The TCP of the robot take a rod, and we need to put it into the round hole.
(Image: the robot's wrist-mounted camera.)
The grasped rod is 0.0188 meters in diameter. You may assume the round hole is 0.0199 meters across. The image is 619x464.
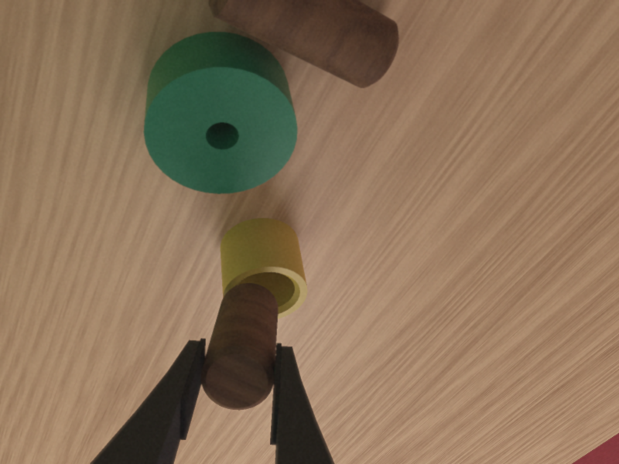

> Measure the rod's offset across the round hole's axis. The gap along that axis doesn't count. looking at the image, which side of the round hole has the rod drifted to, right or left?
left

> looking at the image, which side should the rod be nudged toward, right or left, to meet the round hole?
right

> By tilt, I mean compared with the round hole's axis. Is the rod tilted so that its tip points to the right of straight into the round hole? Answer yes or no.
yes

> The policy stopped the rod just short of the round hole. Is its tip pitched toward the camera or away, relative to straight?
Its tip is pitched away from the camera.

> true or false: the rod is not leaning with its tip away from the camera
false
